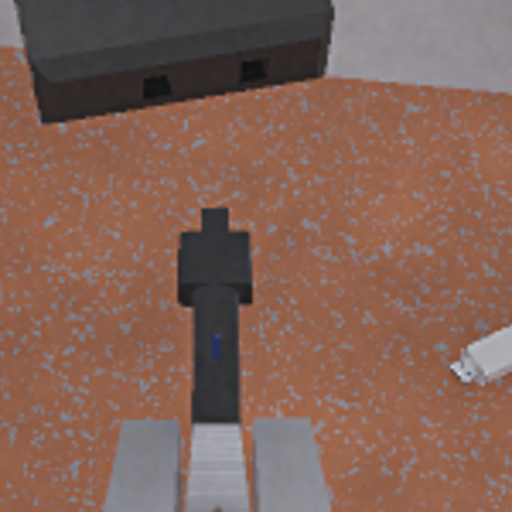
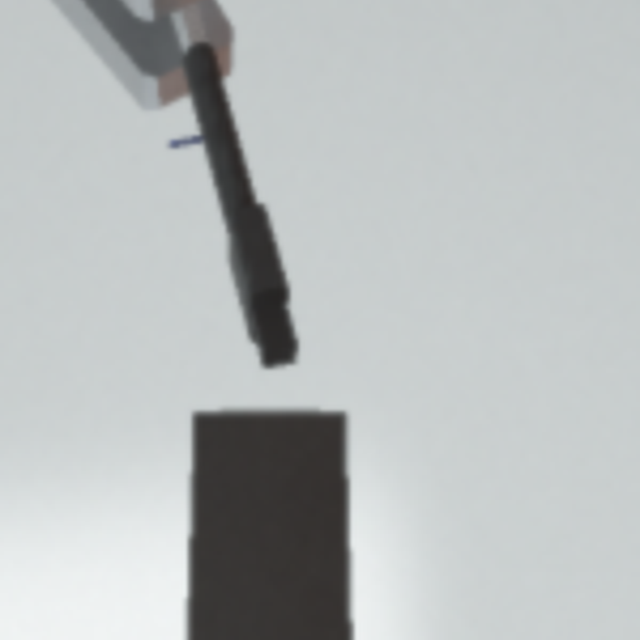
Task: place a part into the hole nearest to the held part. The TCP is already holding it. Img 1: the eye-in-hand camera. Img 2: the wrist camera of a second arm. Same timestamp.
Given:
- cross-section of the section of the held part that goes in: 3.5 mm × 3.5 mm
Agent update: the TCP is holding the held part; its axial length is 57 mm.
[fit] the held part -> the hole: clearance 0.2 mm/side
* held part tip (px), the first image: [214, 217]
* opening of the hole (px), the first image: [158, 87]
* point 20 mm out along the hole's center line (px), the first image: [190, 207]
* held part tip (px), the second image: [280, 357]
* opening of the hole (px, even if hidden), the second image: [272, 517]
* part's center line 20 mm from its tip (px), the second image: [233, 186]
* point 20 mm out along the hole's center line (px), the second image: [272, 349]
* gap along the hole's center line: 22 mm
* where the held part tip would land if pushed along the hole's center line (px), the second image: [281, 536]
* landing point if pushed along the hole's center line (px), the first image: [178, 87]
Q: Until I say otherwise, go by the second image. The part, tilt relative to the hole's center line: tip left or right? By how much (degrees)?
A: right, 14°
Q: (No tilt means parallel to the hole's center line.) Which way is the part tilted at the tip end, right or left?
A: Right
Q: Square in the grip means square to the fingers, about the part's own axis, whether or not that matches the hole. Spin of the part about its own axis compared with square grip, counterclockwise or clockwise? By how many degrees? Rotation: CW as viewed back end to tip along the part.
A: Hard to tell from this view: somewhere between 6° clockwise and 25° counterclockwise. I'd look again from closer, or from another side.
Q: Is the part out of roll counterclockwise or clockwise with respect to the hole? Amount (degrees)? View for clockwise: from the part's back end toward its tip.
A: Hard to tell from this view: probably between 11° clockwise and 20° counterclockwise. I'd look again from closer, or from another side.
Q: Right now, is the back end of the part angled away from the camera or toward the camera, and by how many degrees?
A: Toward the camera, 13 degrees
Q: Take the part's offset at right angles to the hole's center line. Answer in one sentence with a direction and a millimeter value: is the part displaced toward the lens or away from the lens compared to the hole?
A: It is displaced 3 mm away from the lens.
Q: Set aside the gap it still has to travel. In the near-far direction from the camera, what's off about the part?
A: It's too far from the camera.
